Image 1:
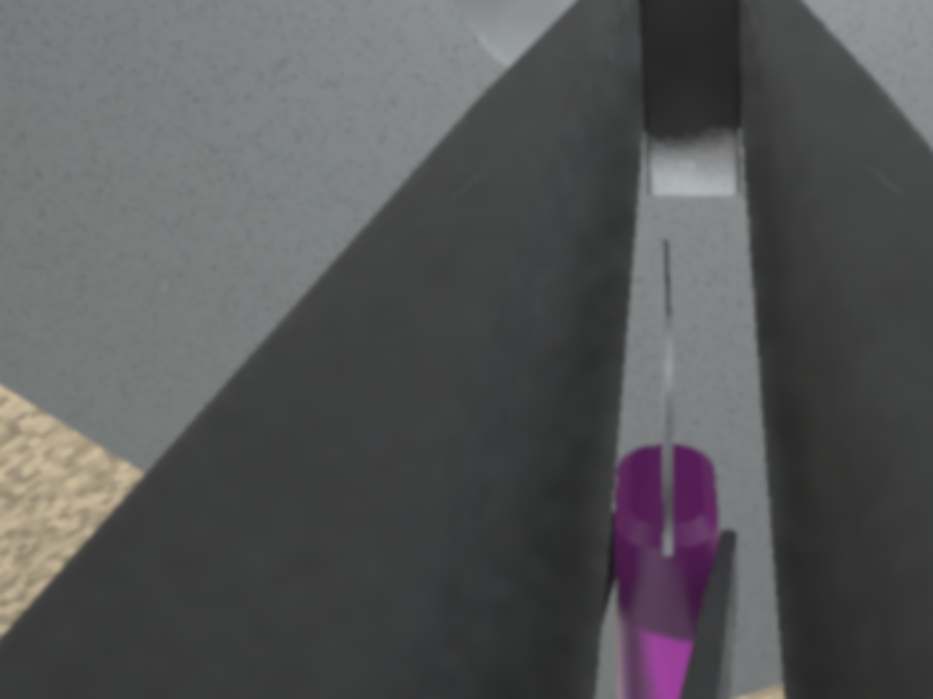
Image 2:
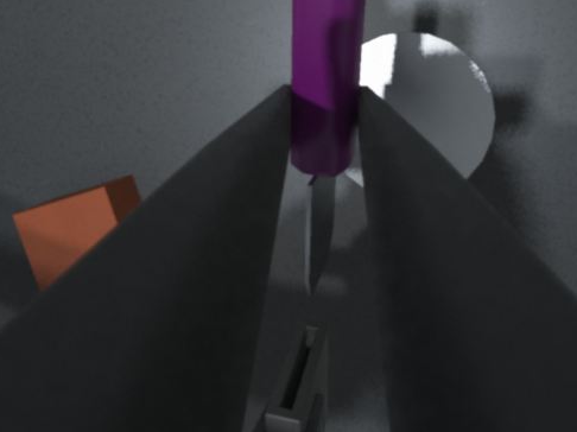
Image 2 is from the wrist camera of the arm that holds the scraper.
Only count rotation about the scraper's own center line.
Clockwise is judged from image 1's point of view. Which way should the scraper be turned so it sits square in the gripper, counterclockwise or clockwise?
clockwise

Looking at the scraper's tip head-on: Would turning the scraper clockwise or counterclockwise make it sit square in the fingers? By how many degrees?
clockwise, 14°

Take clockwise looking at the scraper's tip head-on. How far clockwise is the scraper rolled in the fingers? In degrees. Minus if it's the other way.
-14

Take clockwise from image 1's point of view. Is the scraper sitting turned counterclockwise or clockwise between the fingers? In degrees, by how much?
counterclockwise, 14°
